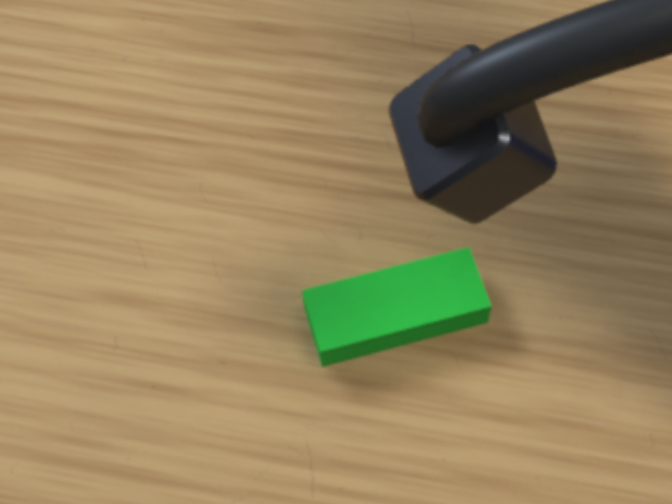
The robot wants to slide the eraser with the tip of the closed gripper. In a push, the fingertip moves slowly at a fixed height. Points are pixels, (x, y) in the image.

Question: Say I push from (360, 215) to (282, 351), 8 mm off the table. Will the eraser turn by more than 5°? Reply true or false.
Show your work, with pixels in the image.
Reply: In the image, it goes mostly down.
The center of mass is at (395, 306).
The push's line passes left of the center of mass.
Pushing down, left of the center of mass, turns it counterclockwise.
Answer: true
